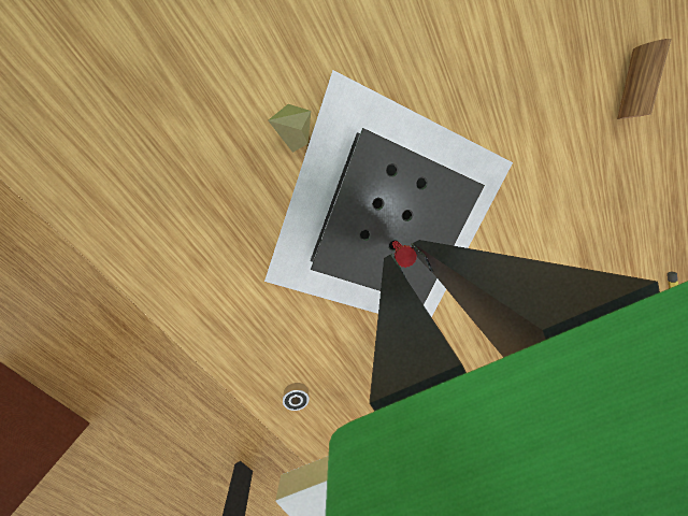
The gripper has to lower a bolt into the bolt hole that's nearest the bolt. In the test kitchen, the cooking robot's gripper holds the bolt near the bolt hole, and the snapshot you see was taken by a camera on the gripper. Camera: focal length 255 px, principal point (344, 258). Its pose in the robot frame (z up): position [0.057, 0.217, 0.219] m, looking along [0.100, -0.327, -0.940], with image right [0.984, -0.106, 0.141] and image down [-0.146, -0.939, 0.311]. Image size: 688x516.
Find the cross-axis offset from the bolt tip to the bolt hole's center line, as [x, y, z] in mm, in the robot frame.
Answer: [0.0, -2.3, 0.0]
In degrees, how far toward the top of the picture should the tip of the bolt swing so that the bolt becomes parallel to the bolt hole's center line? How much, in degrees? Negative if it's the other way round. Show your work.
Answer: Tip at (395, 244)
30 mm back along its center line: (404, 255)
If it were straight, that would be at (410, 255)
The difference has a component of 0.7 px toward the top of the picture
At about 1.42 px/mm, that's 0.7 / 1.42 = 0.5 mm
Its rear end leans asin(0.5 / 30) = 1° that way, so its tip points toward the bottom of the picture
Answer: +1
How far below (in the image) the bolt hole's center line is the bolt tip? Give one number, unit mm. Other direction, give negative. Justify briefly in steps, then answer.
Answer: Tip at (395, 244), bolt hole at (394, 245)
Gap along the axis ≈ 4.6 mm
Pushed straight in, it lands at (393, 242)
Its miss has a component of 2.8 px toward the top of the picture
Scale that way ≈ 1.21 px/mm
Offset = 2.8 / 1.21 = 2.3 mm
Answer: -2.3
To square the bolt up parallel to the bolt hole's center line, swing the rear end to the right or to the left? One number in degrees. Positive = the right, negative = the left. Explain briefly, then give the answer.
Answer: Tip at (395, 244)
30 mm back along its center line: (404, 255)
If it were straight, that would be at (410, 255)
The difference has a component of 6.0 px to the left
At about 1.43 px/mm, that's 6.0 / 1.43 = 4.2 mm
Its rear end leans asin(4.2 / 30) = 8° that way, so its tip points to the right
Answer: +8
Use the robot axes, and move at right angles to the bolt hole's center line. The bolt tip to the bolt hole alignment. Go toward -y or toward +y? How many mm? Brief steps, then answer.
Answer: Move to the right ≈ 0.3 mm, along [0.99, -0.11, 0.00]
Move toward the bottom of the picture ≈ 2.3 mm, along [-0.11, -0.99, 0.00]
y: 0.3 × -0.11 + 2.3 × -0.99 = -2.3 mm
Answer: -y, 2.3 mm
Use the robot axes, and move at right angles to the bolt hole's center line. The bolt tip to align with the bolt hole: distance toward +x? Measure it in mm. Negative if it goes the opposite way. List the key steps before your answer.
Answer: Move to the right ≈ 0.3 mm, along [0.99, -0.11, 0.00]
Move toward the bottom of the picture ≈ 2.3 mm, along [-0.11, -0.99, 0.00]
x: 0.3 × 0.99 + 2.3 × -0.11 = 0.0 mm
Answer: 0.0
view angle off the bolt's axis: 18 deg
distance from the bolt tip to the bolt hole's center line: 2.3 mm
